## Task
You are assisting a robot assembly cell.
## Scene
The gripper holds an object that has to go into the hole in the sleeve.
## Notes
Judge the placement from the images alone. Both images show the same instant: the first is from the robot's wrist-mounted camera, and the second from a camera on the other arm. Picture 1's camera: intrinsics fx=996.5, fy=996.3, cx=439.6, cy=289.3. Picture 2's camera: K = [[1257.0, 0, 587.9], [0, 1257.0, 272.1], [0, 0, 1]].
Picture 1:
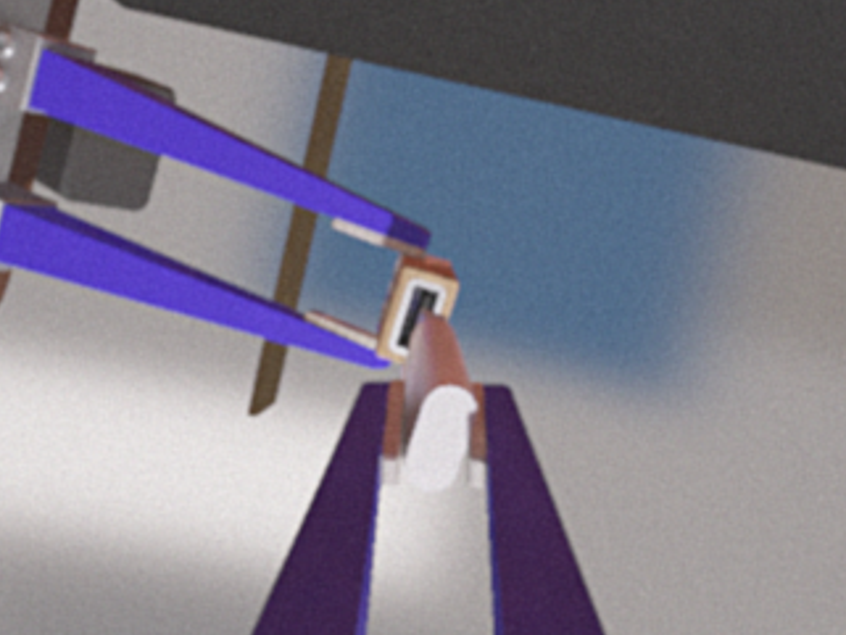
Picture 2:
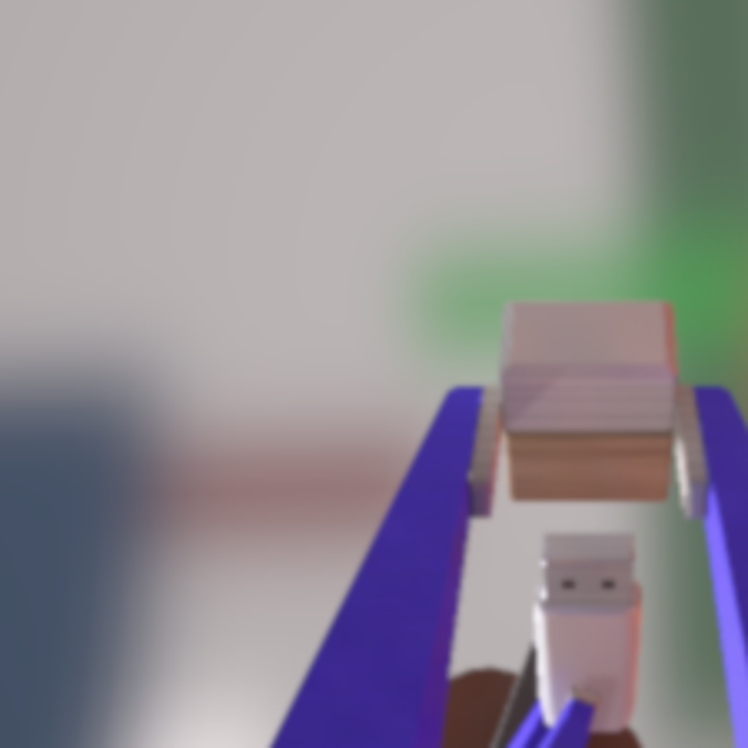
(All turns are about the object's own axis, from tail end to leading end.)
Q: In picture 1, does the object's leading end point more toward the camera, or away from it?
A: away
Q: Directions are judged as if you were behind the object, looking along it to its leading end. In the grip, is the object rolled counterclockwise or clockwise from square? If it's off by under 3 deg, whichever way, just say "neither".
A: clockwise
